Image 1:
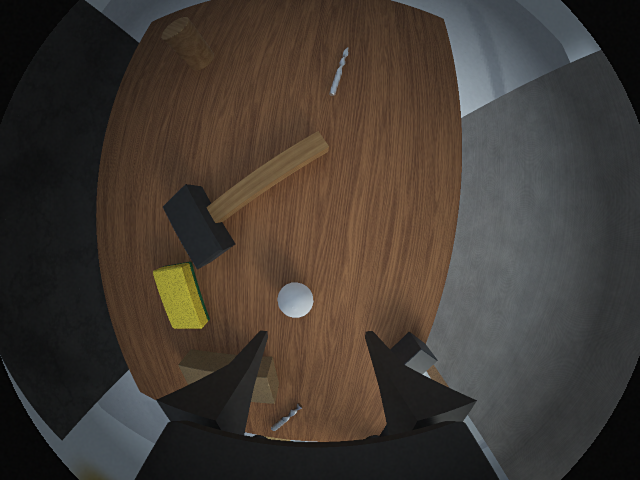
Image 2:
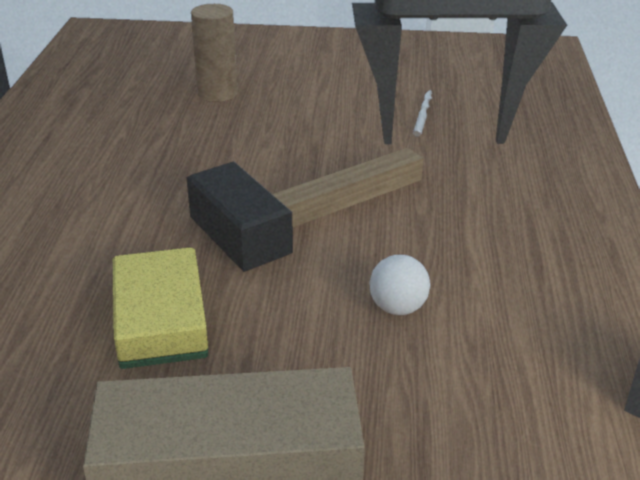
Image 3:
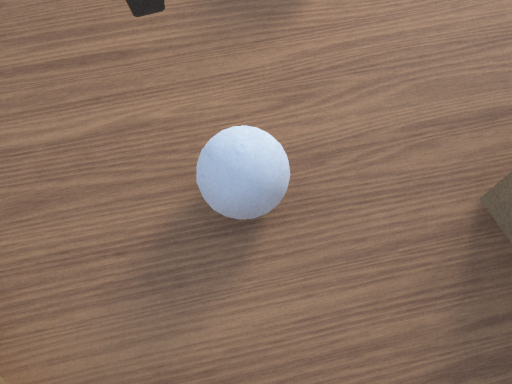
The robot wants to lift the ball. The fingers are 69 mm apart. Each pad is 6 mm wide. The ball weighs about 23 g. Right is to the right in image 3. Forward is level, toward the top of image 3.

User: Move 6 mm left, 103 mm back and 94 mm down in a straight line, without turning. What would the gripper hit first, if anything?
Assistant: The mallet
